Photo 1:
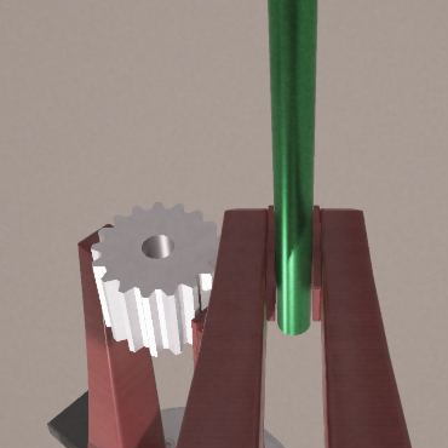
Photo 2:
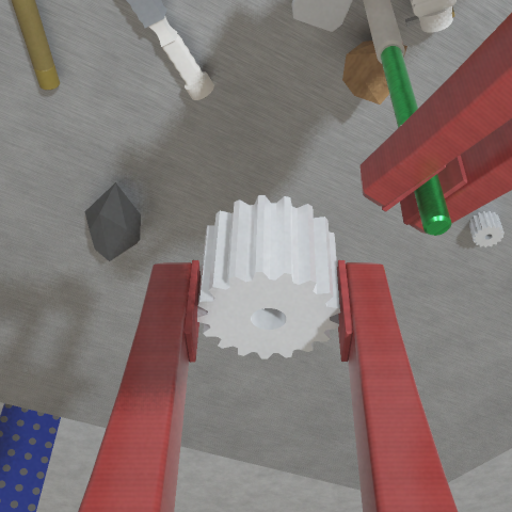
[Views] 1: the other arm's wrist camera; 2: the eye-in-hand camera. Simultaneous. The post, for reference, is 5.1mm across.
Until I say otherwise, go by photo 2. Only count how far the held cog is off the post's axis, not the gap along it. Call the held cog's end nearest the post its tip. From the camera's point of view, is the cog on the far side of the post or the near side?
The near side
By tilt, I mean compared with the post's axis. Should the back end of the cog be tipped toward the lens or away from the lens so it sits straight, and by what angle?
Away from the lens, 2°
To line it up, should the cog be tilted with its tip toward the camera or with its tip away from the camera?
Tilt it 2° with its tip toward the camera.
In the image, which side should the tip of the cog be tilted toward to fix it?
Left
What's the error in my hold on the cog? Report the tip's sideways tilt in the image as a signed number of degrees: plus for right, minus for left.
2°
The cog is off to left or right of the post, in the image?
Left
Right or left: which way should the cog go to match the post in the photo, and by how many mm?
Right, 30.0 mm
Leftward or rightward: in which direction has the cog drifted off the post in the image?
Leftward
